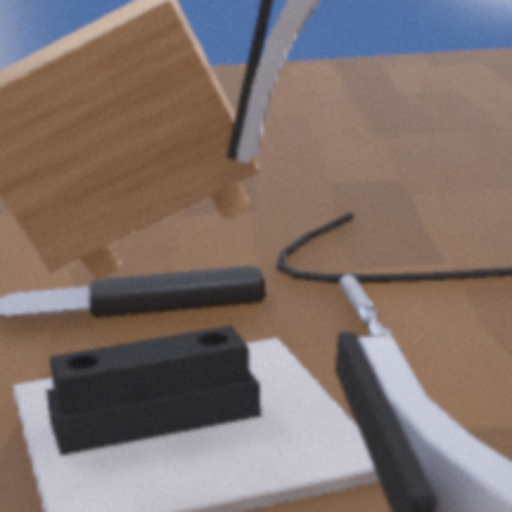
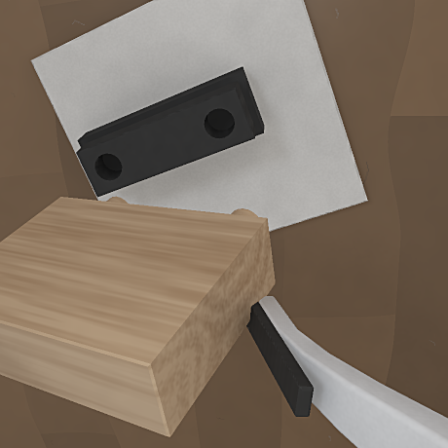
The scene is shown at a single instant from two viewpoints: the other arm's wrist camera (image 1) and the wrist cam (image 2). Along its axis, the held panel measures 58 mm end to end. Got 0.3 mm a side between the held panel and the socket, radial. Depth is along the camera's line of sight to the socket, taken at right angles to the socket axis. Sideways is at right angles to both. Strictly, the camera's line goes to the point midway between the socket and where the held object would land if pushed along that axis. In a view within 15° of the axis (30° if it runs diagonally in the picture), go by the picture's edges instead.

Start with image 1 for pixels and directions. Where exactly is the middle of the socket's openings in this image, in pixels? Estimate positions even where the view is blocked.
(148, 350)

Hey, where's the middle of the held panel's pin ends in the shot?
(171, 241)

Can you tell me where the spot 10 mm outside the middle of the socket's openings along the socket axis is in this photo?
(145, 318)

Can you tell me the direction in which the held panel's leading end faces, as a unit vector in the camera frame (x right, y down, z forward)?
[0.45, 0.79, 0.41]

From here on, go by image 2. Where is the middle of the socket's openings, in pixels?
(161, 146)

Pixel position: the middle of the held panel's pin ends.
(179, 215)

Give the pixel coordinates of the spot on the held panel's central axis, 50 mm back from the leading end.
(58, 335)

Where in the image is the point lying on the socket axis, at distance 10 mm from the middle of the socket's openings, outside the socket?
(156, 155)

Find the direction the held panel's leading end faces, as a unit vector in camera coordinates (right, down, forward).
[0.55, -0.52, 0.65]

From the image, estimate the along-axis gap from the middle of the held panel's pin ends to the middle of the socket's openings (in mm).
35.3 mm

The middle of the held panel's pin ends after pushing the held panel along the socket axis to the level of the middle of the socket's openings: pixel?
(194, 172)

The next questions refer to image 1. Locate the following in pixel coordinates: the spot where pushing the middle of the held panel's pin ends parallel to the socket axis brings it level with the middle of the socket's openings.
(180, 363)

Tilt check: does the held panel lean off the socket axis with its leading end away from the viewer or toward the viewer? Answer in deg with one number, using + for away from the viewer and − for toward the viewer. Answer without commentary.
+7

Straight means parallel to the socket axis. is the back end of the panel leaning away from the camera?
no

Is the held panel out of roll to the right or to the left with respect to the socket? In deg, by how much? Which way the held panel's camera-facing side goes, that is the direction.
Left, 15°

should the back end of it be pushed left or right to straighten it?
right

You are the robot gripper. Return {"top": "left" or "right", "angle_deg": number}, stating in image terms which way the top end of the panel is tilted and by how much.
{"top": "left", "angle_deg": 24}

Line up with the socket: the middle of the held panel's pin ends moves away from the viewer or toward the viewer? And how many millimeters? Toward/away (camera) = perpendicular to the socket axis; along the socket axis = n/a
Away, 10.0 mm

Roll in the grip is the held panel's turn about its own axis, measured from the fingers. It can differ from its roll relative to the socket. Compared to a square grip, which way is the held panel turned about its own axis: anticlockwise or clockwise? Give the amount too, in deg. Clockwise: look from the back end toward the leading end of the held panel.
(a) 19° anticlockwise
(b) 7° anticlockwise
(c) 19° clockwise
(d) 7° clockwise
a

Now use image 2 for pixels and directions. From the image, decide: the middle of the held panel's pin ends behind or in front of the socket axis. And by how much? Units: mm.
Behind, 3.5 mm

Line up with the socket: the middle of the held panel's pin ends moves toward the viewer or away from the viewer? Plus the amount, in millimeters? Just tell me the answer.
Toward, 3.5 mm
